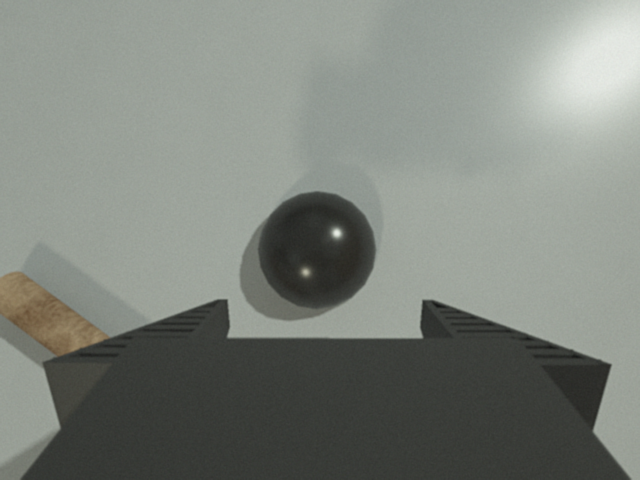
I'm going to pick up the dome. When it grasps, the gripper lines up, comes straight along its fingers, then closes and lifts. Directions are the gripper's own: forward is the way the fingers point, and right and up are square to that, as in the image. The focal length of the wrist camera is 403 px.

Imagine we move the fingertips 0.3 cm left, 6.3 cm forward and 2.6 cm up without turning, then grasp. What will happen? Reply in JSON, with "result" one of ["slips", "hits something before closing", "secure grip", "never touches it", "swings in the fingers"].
{"result": "slips"}

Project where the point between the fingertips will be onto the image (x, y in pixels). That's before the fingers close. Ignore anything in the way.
(318, 208)
